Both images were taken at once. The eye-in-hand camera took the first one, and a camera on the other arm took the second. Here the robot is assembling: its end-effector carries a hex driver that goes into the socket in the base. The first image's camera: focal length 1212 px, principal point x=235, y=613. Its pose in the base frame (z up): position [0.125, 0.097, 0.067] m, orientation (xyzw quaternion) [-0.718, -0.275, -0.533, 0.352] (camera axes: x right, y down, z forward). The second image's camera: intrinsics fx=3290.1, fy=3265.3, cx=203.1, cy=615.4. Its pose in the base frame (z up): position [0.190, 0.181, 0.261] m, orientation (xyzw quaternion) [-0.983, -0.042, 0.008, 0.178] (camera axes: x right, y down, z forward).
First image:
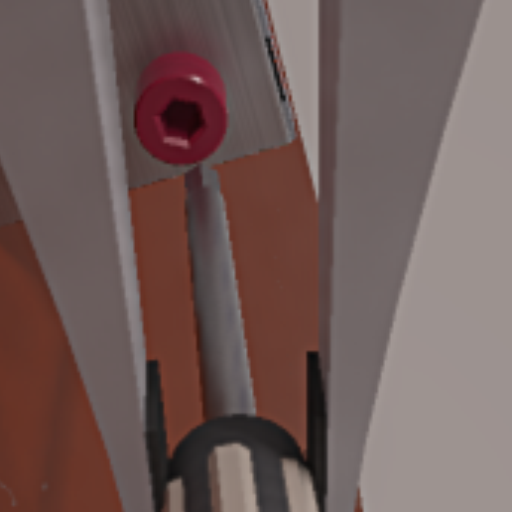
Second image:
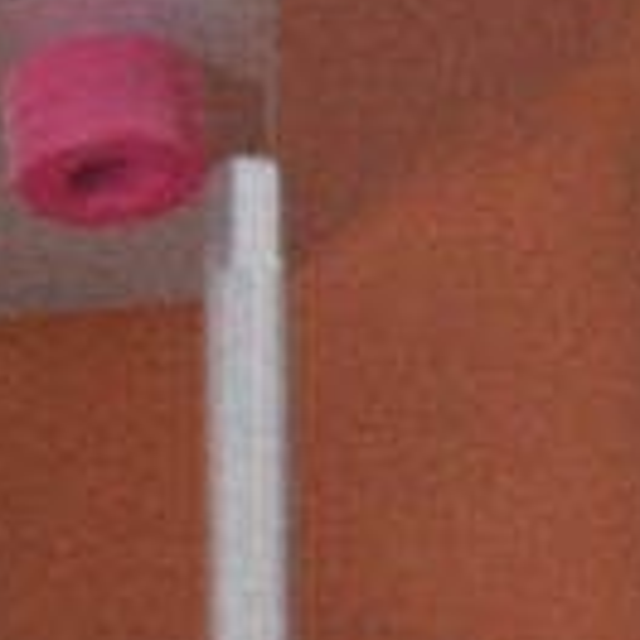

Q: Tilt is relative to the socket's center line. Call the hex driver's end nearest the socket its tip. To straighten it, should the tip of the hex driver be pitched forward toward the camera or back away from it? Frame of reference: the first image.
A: The tip should be pitched forward toward the camera.
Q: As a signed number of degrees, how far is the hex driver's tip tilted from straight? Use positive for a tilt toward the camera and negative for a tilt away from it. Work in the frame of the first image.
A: -7°
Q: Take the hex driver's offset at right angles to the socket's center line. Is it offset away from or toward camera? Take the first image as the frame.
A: Away
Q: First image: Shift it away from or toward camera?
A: Toward
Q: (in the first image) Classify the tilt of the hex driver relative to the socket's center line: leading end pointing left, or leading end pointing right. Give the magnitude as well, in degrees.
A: 2° left
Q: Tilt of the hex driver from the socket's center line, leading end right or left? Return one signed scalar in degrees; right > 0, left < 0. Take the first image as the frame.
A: -2
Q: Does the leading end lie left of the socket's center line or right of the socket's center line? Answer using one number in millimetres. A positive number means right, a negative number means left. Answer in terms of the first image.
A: 3.2
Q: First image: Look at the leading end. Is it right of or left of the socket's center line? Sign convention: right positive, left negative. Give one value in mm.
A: 3.2
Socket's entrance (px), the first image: x=180, y=122
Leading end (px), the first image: x=201, y=181
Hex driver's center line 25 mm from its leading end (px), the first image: x=209, y=245
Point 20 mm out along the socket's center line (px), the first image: x=181, y=185
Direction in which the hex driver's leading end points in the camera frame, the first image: [-0.07, -0.65, 0.76]
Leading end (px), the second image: x=246, y=175
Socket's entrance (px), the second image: x=111, y=183
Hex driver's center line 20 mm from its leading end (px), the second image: x=248, y=409
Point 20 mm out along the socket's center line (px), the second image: x=137, y=424
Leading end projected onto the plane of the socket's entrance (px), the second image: x=246, y=169
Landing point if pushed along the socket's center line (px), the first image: x=201, y=179
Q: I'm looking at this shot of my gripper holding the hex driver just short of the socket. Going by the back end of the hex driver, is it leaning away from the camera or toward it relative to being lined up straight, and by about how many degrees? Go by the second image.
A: Toward the camera, 4°
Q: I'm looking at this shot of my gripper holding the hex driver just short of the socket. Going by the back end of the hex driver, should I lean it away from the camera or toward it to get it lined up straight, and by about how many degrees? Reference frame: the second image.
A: Away from the camera, 4°
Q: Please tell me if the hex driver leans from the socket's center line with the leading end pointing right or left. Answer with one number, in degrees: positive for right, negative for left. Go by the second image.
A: 6
